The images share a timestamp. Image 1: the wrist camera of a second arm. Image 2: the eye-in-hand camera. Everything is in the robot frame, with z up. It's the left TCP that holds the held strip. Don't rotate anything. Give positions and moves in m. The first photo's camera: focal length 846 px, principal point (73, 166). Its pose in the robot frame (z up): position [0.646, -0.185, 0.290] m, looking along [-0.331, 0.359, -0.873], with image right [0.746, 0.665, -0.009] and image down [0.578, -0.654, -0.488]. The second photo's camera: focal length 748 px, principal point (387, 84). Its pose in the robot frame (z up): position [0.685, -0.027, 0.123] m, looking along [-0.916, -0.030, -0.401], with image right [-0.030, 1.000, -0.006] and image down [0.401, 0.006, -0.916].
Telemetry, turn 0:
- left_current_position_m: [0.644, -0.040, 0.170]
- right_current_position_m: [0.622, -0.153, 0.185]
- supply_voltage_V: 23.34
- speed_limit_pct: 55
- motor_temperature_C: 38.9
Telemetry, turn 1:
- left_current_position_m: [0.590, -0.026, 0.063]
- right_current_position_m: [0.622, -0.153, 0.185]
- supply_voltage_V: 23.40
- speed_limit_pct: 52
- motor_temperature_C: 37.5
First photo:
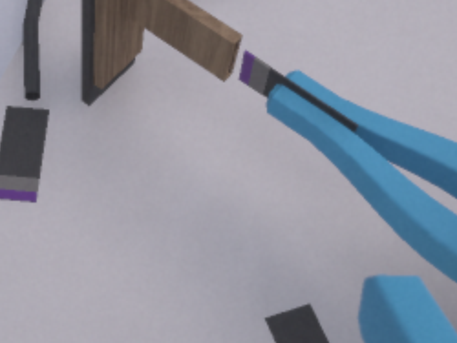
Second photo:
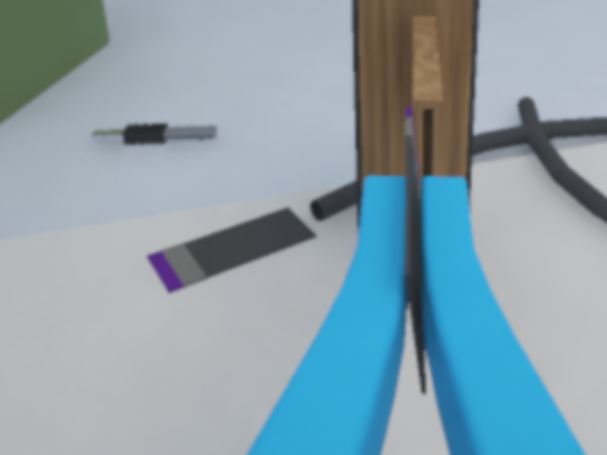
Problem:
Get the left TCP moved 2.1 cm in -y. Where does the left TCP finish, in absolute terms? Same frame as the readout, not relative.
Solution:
[0.590, -0.047, 0.063]
